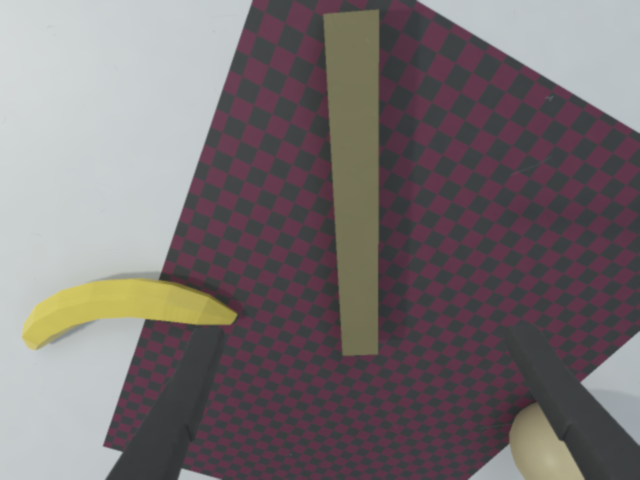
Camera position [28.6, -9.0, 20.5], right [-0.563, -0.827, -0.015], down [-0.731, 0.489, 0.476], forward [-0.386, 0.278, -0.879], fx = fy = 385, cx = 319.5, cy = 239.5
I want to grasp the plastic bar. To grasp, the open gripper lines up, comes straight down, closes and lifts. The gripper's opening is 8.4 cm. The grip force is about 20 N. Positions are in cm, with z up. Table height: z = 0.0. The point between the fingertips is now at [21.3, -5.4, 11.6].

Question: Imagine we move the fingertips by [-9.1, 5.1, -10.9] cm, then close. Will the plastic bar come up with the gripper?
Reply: Yes.

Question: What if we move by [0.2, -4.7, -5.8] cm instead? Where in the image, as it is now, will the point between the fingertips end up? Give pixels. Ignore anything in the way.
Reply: [449, 182]

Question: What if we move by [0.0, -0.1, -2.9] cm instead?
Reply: [359, 277]
